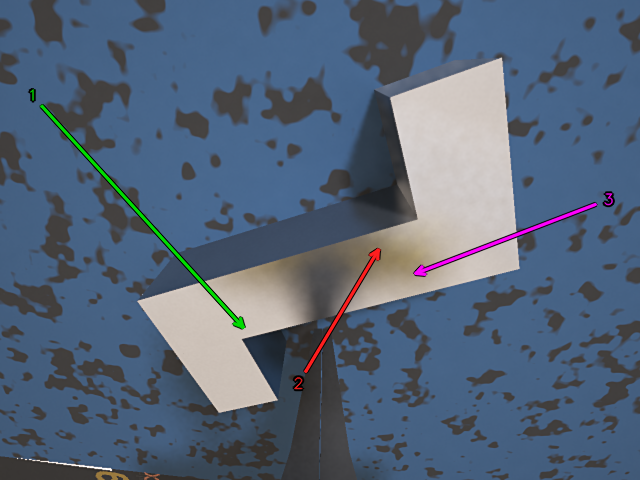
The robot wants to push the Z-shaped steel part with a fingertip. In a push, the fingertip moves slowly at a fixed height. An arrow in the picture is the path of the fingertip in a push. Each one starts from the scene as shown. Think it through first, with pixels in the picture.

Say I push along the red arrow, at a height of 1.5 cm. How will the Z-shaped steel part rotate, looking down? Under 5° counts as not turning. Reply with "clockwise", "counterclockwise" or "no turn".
Center of mass: (321, 259)
Path: (305, 371) to (378, 250)
Looking along the push, its line passes 1.2 cm right of the center of mass.
Pushing on the right turns it counterclockwise.
Answer: counterclockwise

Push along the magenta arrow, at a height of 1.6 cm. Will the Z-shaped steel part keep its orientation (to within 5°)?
Center of mass: (321, 259)
Path: (595, 204) to (415, 273)
Looking along the push, its line passes 1.3 cm left of the center of mass.
Pushing on the left turns it clockwise.
Answer: No.
